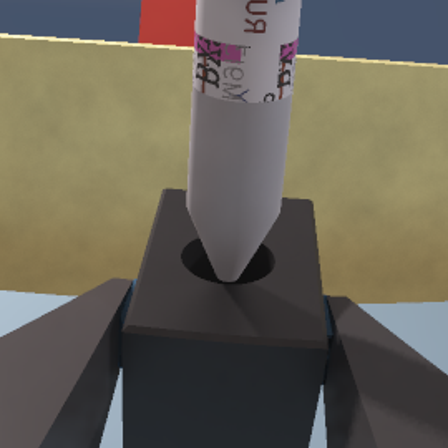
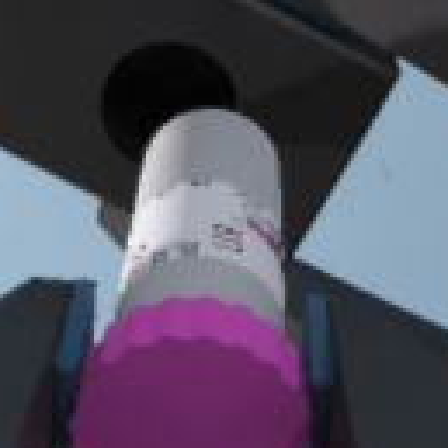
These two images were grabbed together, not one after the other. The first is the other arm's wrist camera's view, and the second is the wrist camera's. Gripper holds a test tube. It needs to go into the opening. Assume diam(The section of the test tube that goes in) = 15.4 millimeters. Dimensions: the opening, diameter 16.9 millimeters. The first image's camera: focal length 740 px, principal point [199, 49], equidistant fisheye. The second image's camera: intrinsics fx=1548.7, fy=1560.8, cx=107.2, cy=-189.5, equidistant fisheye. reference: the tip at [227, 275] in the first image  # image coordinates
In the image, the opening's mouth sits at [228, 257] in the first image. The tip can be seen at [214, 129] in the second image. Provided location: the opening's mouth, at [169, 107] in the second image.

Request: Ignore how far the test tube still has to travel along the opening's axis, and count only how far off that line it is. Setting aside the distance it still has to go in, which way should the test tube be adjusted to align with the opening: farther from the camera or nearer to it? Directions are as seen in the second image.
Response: Nearer
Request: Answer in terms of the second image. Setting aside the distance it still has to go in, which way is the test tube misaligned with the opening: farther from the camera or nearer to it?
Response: Farther
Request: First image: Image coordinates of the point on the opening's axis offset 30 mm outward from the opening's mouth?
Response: [240, 101]
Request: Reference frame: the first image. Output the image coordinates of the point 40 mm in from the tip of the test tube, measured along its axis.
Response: [245, 51]
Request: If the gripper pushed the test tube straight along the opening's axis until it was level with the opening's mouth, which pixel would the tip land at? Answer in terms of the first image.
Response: [227, 277]
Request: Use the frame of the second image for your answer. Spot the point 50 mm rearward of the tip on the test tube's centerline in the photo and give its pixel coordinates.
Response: [199, 321]
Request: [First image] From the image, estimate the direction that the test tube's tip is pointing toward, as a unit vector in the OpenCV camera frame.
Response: [-0.05, 0.96, 0.29]
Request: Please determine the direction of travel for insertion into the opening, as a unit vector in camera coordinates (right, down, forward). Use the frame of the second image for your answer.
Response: [0.09, -0.15, 0.98]
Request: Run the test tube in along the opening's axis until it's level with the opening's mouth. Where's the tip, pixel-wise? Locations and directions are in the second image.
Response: [214, 129]
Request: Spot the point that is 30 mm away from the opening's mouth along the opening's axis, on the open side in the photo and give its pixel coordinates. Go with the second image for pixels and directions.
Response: [153, 206]
